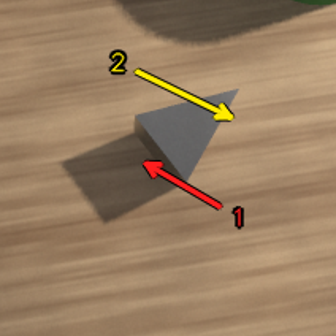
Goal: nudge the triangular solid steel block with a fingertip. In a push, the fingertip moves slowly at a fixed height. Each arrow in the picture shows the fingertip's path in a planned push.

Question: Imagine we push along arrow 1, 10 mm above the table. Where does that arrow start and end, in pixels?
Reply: From (219, 206) to (146, 163)

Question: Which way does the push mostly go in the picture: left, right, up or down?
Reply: left

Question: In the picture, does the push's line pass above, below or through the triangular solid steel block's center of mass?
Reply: Below it

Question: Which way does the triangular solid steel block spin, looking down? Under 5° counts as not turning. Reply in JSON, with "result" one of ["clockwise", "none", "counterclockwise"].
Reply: {"result": "clockwise"}
